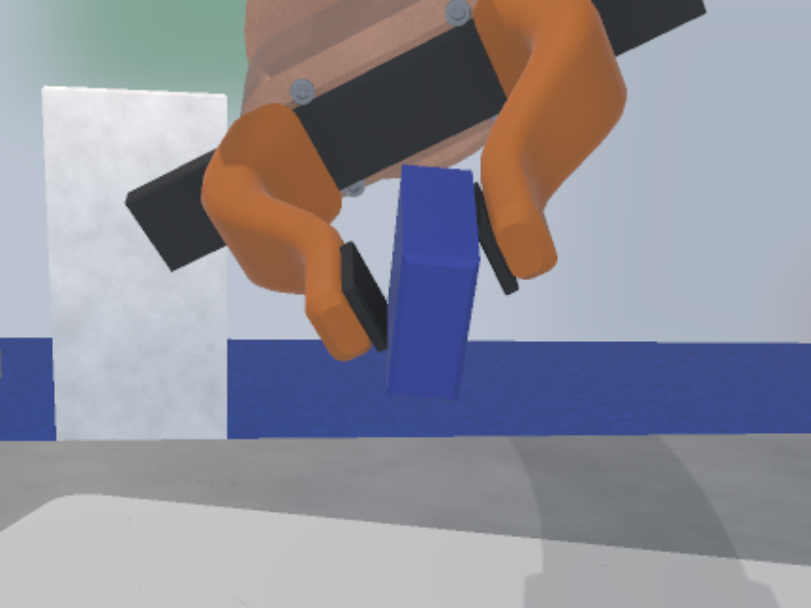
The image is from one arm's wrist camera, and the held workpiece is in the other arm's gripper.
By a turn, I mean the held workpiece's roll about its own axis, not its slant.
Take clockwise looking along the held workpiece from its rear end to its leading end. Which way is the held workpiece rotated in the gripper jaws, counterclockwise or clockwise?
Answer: counterclockwise
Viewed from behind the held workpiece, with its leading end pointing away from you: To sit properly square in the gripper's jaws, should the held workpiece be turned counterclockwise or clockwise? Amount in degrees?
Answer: clockwise, 31°
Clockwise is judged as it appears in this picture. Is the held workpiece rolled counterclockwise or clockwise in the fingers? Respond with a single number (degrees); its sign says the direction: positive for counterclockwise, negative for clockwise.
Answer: -31
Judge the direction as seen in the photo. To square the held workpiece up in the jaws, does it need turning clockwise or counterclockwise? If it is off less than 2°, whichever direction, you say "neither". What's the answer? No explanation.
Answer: counterclockwise
